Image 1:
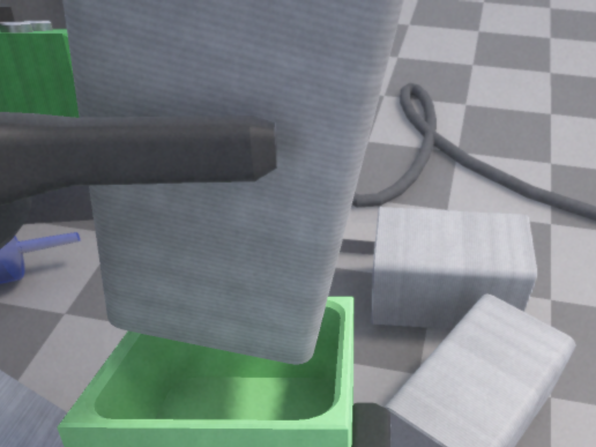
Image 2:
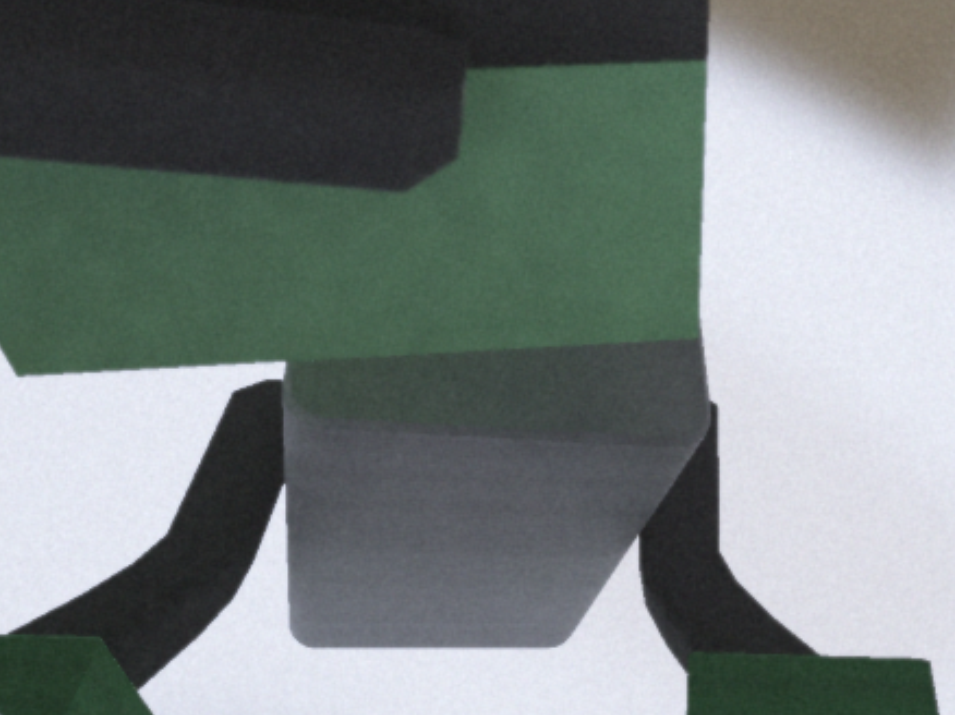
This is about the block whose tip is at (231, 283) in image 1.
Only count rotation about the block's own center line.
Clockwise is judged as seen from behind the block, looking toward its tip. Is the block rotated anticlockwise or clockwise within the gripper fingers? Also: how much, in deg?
Clockwise, 6.5 degrees

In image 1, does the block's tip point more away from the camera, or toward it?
Away
